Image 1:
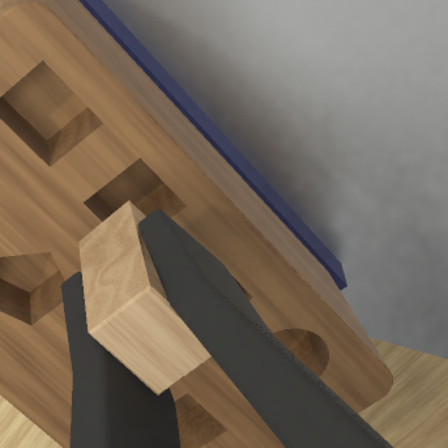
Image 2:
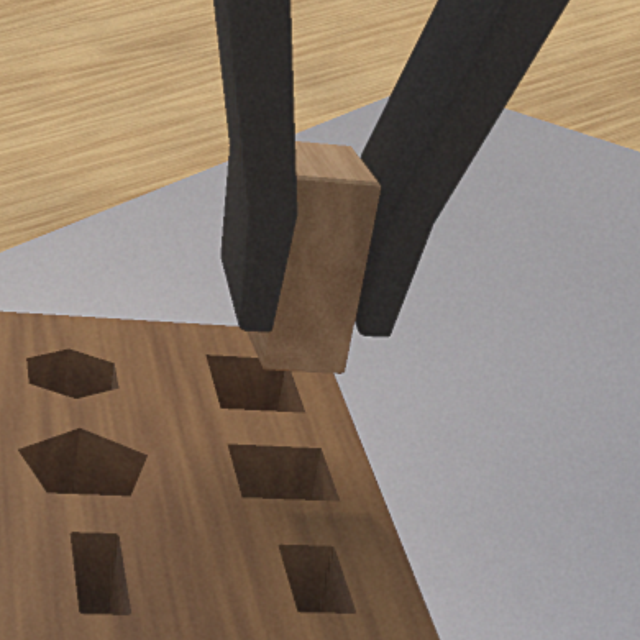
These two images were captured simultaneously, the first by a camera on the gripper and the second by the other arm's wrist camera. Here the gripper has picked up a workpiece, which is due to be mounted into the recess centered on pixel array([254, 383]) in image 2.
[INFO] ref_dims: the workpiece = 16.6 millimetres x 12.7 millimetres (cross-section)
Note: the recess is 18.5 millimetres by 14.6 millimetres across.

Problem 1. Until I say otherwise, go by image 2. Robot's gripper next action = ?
Tilt the workpiece's rear end 3° toward the viewer, pivoting on its tip. Shift the workpiece 4.9 mm to the left and 24.3 mm away from the viewer. Then guide it straight in.
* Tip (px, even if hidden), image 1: (132, 248)
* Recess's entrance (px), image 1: (46, 115)
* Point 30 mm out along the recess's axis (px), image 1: (54, 183)
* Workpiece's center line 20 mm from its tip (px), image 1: (145, 305)
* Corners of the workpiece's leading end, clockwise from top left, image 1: (82, 240), (128, 202), (183, 255), (136, 292)
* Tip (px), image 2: (291, 349)
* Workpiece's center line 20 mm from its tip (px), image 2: (313, 228)
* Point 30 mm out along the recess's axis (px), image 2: (282, 224)
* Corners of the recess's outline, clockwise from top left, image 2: (205, 354), (286, 359), (305, 412), (220, 408)
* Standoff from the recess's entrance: 20.2 mm
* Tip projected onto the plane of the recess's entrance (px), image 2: (271, 460)
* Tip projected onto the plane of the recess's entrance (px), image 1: (119, 197)
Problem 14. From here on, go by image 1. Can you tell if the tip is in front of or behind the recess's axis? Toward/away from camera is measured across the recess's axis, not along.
Behind
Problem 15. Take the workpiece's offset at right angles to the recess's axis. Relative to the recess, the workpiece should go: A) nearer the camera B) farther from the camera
A
